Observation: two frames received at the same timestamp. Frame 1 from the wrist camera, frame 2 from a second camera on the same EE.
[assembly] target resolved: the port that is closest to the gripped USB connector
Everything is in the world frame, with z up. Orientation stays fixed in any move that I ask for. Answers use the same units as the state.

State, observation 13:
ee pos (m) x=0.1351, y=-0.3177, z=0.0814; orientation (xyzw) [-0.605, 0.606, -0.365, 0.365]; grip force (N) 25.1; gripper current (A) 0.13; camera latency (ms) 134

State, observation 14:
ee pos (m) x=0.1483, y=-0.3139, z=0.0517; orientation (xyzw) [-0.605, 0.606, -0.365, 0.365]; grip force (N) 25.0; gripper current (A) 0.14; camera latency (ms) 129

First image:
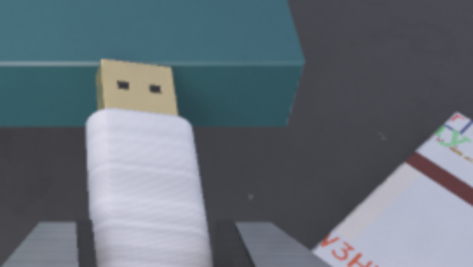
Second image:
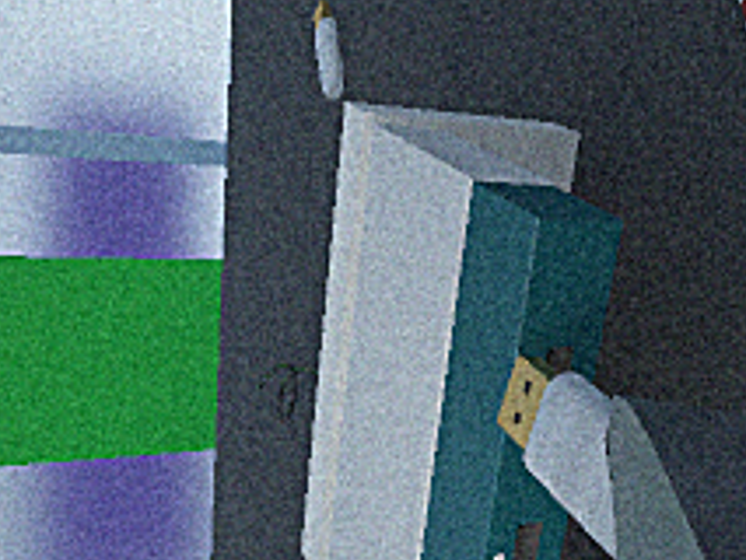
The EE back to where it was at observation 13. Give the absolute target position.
x=0.1351, y=-0.3177, z=0.0814
